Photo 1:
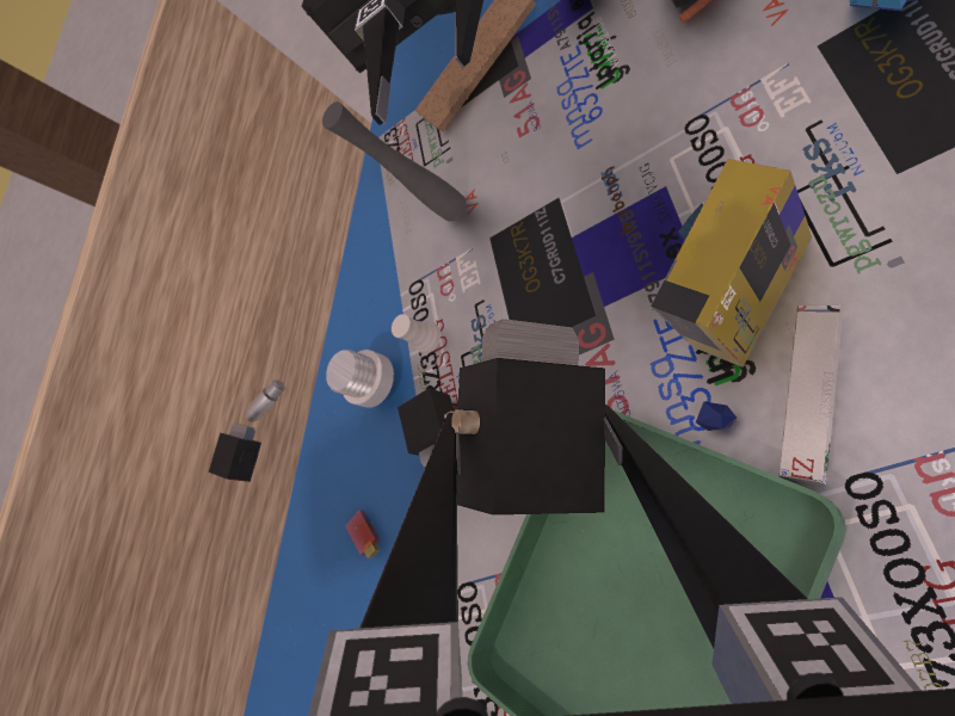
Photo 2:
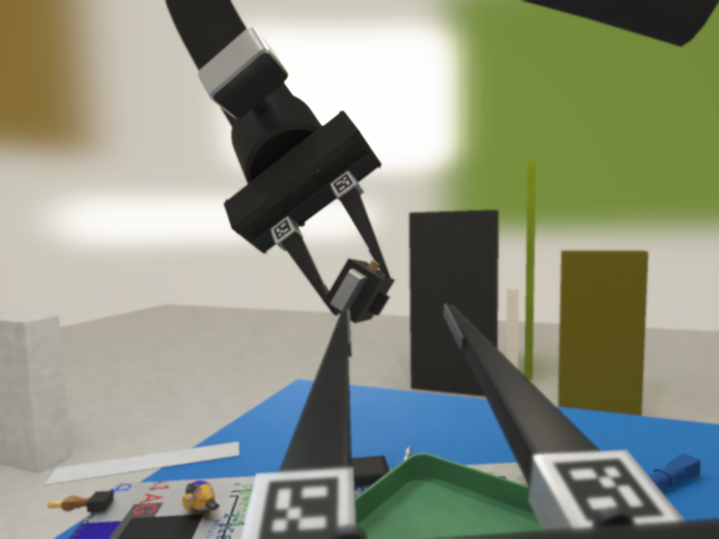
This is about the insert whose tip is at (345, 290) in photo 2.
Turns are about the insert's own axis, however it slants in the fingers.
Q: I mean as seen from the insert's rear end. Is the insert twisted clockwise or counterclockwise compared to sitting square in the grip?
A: Clockwise

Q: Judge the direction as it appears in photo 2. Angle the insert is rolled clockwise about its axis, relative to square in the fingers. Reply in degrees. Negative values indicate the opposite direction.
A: -23.0

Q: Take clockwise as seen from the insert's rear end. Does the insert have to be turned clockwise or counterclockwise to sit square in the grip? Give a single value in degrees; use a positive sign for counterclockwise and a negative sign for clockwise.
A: +23.0
